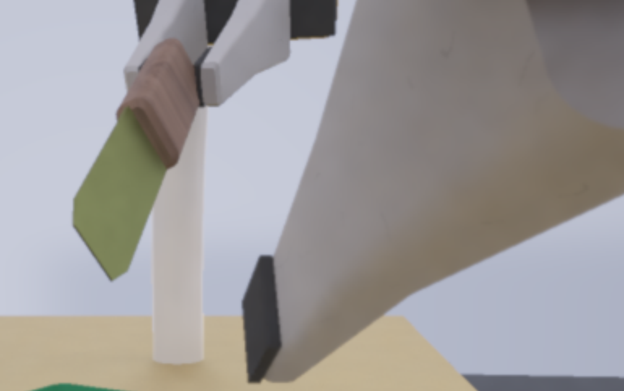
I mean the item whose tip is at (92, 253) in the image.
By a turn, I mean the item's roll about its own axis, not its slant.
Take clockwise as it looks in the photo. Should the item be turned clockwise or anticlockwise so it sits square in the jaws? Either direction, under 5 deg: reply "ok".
clockwise

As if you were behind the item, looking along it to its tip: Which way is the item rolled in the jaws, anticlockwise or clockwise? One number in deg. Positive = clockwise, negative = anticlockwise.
23

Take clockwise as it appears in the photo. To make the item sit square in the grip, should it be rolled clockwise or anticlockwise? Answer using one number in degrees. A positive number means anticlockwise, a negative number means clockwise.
-23

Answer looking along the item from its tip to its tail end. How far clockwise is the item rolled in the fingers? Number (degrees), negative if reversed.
-23
